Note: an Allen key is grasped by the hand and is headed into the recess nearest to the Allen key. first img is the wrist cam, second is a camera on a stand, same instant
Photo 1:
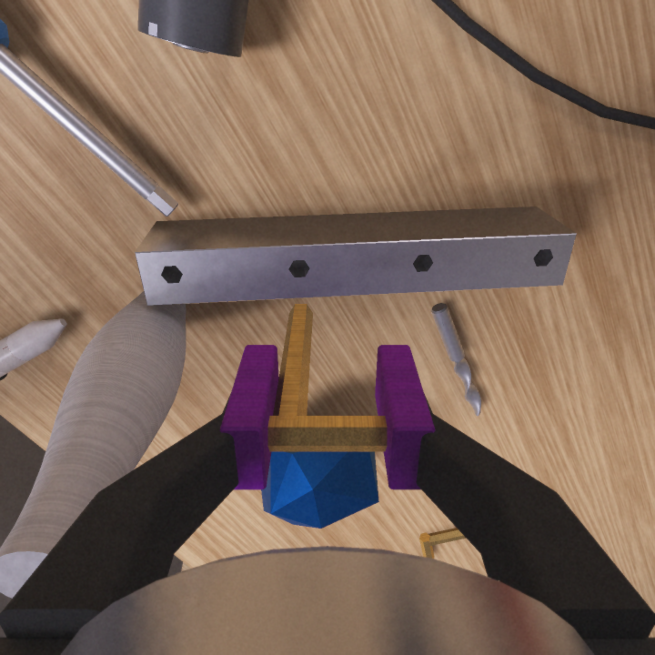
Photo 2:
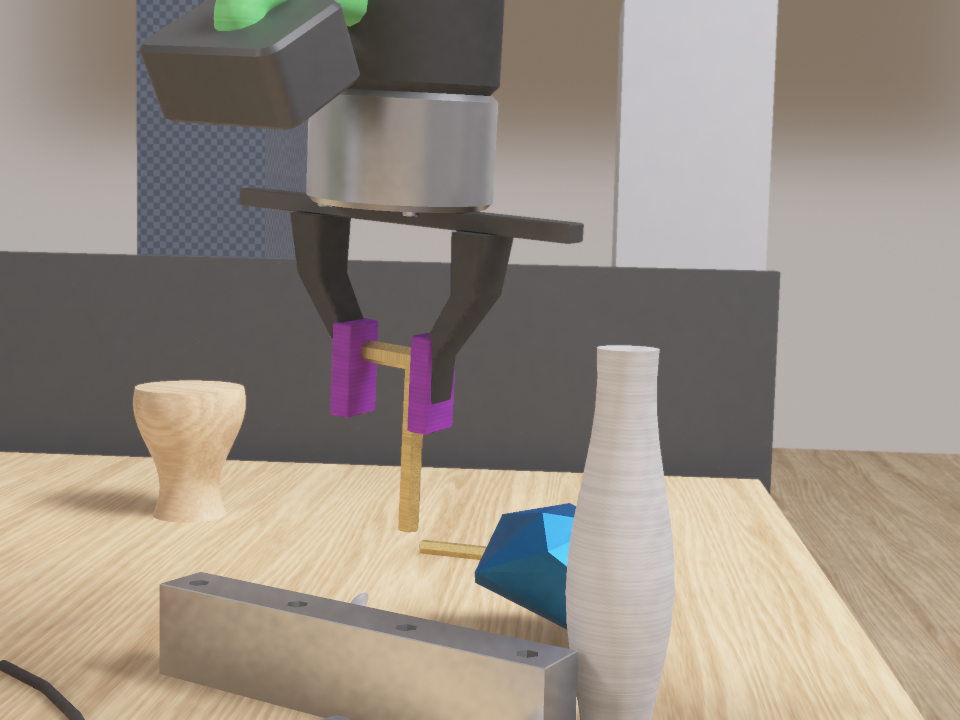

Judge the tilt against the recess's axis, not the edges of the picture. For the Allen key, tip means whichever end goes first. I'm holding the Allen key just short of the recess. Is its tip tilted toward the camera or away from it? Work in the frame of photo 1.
Away from the camera.
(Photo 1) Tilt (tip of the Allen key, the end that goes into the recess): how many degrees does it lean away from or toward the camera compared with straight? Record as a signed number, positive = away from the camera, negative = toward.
3°
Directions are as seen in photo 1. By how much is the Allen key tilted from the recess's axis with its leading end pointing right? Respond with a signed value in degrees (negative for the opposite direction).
+4
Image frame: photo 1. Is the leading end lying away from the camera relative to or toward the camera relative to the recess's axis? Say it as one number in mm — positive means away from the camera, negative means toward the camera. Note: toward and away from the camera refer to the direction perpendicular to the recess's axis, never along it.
0.0
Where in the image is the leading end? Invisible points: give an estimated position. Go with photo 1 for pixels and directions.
(301, 312)
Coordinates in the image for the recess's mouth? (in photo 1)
(299, 268)
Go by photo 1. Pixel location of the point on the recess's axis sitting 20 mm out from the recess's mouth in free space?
(300, 292)
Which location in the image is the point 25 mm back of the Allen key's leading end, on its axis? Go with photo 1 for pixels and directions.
(296, 352)
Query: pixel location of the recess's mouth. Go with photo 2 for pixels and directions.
(406, 627)
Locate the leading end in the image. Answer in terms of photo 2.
(408, 529)
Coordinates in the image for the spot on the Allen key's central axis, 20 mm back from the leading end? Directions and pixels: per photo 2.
(410, 472)
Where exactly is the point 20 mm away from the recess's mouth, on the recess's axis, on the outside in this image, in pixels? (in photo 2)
(407, 570)
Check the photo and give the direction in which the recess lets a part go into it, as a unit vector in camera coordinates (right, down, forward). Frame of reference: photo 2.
[-0.02, 0.99, 0.10]
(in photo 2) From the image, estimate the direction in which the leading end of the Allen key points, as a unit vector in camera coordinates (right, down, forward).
[-0.05, 0.98, 0.19]
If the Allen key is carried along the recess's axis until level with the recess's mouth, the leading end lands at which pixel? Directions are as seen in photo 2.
(406, 627)
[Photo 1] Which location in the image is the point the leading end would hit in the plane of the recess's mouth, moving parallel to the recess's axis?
(298, 268)
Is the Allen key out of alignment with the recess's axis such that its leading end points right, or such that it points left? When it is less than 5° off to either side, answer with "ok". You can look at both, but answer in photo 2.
ok
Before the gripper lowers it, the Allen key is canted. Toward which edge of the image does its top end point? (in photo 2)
Right
